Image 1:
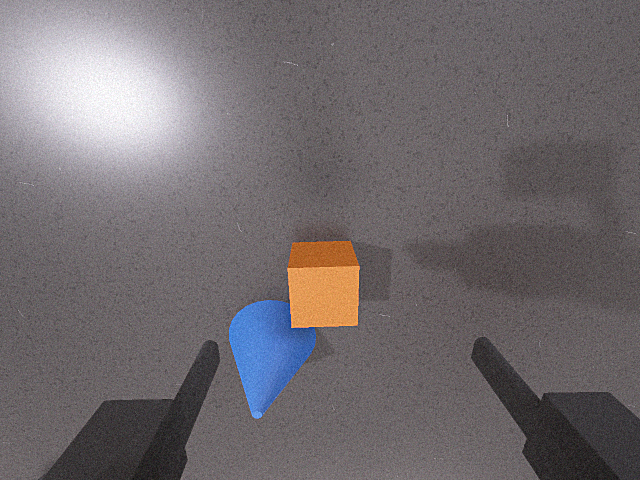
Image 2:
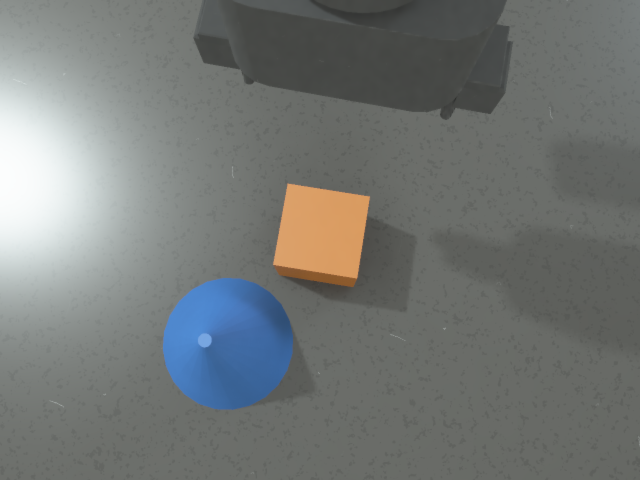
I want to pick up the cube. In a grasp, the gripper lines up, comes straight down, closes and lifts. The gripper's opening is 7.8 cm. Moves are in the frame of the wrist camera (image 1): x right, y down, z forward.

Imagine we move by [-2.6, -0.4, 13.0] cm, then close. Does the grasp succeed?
No.
